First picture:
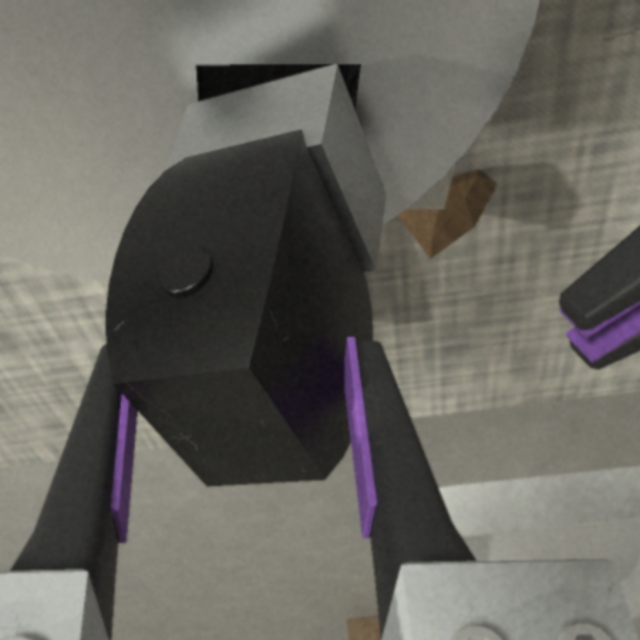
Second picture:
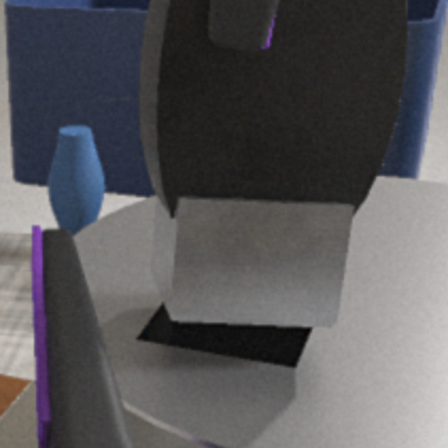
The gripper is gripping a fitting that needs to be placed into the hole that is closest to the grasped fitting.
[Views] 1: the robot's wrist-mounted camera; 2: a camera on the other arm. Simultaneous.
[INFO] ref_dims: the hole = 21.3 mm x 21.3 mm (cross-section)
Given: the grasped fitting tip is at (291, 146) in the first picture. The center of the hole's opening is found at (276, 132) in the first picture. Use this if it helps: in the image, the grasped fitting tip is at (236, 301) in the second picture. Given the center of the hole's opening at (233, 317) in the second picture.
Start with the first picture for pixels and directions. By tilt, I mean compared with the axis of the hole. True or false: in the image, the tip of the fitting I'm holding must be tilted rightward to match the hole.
False
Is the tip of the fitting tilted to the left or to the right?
The tip is tilted to the right.
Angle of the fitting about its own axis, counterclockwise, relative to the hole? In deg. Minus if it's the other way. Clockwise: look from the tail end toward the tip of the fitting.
24
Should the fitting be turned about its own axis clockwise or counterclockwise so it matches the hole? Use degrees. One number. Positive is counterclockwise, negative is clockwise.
-24
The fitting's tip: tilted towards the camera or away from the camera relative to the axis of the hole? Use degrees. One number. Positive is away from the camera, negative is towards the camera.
1
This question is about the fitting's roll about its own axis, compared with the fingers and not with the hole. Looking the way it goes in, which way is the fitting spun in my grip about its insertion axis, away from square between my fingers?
Counterclockwise
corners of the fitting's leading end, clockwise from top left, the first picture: (194, 102), (335, 64), (382, 186), (254, 213)
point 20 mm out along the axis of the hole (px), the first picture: (282, 238)
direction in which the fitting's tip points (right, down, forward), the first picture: [0.17, -0.84, 0.51]
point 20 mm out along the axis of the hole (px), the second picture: (243, 179)
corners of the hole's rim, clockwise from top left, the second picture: (181, 275), (326, 297), (296, 368), (135, 339)
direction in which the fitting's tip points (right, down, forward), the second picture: [-0.05, 0.95, 0.32]
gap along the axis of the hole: 3.5 mm
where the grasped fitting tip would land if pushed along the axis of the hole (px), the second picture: (234, 324)
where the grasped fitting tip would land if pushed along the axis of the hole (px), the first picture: (290, 128)
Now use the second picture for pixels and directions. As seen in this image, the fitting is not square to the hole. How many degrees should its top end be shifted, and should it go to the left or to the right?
2 degrees, to the left
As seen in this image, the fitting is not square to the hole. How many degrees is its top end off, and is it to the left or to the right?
2 degrees, to the right
